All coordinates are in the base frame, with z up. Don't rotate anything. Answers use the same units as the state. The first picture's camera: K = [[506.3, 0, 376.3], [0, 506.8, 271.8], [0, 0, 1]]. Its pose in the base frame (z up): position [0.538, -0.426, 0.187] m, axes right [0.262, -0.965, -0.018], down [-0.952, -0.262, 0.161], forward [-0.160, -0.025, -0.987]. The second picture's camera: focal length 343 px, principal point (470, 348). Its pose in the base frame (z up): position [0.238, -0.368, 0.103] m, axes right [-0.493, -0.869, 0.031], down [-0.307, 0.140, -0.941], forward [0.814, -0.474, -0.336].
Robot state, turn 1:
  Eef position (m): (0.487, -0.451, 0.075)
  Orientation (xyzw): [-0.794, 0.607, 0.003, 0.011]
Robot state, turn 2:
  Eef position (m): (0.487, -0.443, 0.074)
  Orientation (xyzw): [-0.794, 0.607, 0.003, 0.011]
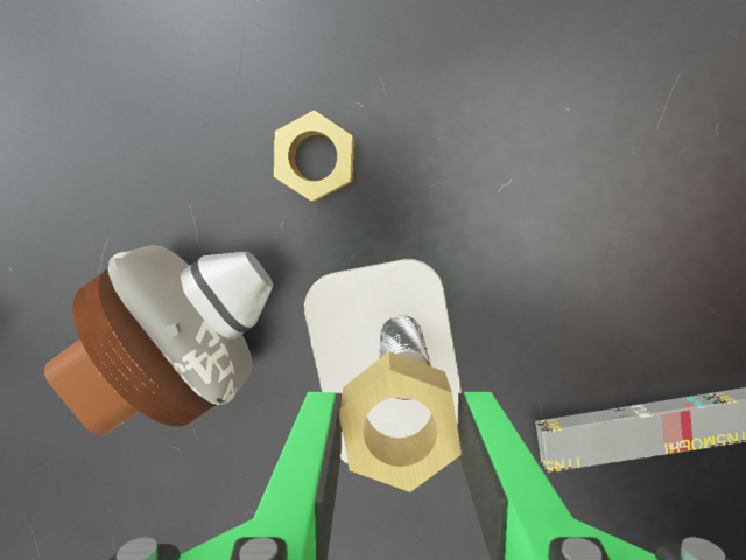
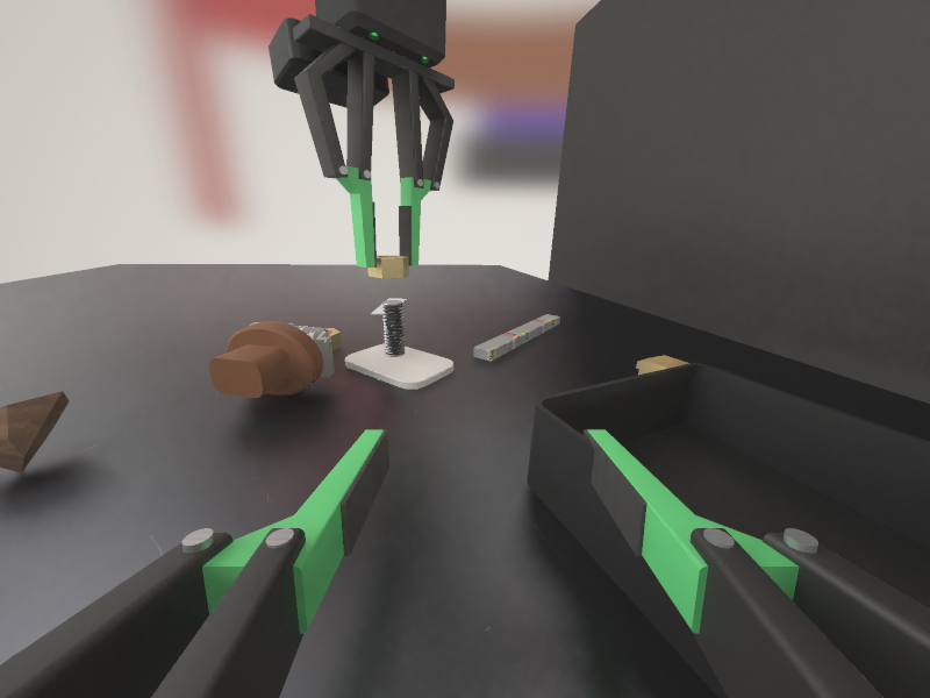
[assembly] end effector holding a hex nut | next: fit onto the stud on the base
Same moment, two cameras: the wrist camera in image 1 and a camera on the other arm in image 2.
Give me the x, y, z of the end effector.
(0.487, -0.443, 0.074)
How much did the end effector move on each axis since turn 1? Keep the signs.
(0.000, 0.008, -0.001)
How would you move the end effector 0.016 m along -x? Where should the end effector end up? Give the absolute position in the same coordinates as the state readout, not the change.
(0.471, -0.443, 0.074)
